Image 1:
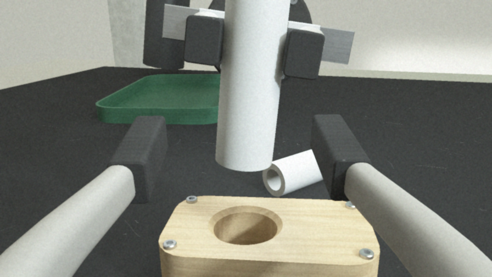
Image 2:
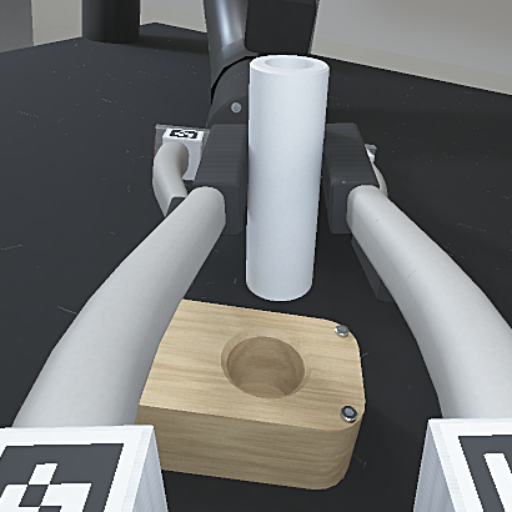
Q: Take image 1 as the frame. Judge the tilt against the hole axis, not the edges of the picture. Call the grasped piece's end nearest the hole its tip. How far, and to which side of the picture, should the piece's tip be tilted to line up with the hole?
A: 6° to the right

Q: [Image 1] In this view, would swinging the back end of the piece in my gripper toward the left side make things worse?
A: No

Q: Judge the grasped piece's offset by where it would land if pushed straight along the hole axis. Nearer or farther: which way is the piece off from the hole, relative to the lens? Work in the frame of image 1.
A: Nearer
